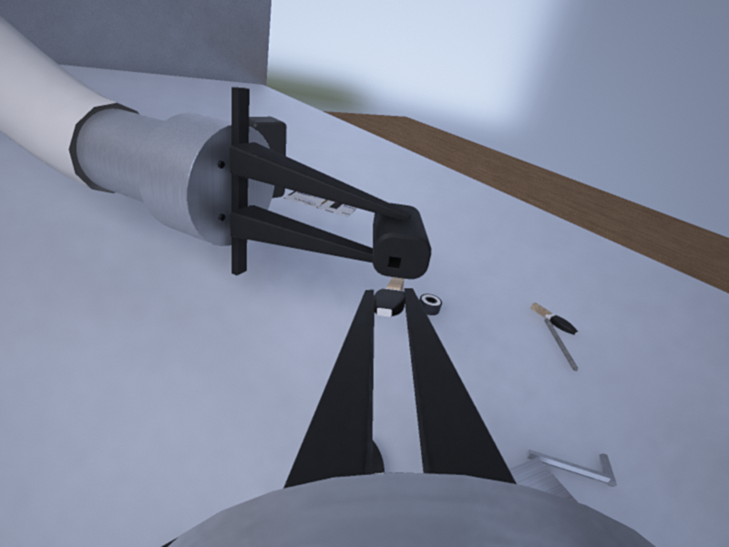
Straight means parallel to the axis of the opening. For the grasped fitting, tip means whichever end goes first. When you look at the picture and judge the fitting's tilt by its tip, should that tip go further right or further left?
The tip should go further left.
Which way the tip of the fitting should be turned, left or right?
It should be turned to the left.
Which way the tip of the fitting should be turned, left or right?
It should be turned to the left.
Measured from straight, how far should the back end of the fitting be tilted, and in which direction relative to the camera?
15°, away from the camera
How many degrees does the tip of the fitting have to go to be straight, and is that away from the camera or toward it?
15°, toward the camera
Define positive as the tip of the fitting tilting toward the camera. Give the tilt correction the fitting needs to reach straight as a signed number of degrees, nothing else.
15
